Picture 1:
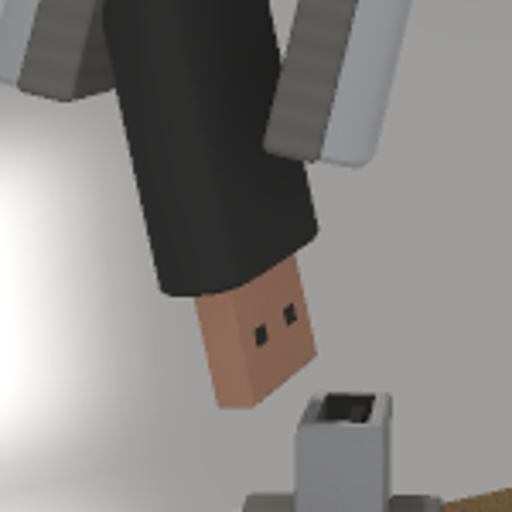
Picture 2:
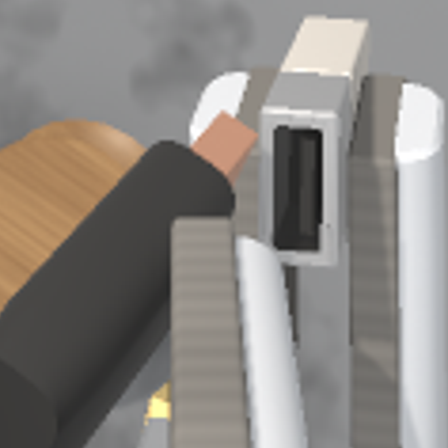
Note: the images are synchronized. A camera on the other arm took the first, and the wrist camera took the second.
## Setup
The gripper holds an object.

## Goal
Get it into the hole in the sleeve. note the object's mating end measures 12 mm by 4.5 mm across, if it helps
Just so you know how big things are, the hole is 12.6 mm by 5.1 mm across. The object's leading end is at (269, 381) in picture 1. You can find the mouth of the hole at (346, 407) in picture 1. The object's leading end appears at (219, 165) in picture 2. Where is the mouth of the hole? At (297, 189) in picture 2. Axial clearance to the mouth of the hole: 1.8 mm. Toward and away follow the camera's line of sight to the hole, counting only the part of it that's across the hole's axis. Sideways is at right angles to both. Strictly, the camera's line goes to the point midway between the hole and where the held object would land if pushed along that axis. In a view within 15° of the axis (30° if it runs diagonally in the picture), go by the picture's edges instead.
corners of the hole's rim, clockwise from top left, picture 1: (326, 393), (376, 394), (368, 423), (314, 422)
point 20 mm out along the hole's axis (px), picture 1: (352, 197)
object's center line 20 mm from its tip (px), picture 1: (226, 185)
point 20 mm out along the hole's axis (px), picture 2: (267, 273)
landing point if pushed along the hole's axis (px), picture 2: (222, 159)
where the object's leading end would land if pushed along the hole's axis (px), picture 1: (268, 400)
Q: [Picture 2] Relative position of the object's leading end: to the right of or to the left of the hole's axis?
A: left
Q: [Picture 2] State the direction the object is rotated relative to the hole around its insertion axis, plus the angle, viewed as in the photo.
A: clockwise, 27°
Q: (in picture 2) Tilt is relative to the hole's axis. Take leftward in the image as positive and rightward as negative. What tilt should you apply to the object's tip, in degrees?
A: 9°
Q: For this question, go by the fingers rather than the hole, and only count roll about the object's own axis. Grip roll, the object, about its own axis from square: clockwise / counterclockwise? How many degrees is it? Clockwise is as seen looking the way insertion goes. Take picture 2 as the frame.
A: 24 degrees clockwise
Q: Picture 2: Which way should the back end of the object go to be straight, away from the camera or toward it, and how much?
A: Toward the camera, 14 degrees.
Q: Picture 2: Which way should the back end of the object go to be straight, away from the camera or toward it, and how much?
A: Toward the camera, 14 degrees.
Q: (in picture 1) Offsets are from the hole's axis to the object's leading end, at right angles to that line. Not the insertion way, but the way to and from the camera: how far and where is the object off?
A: 3.1 mm too far from the camera
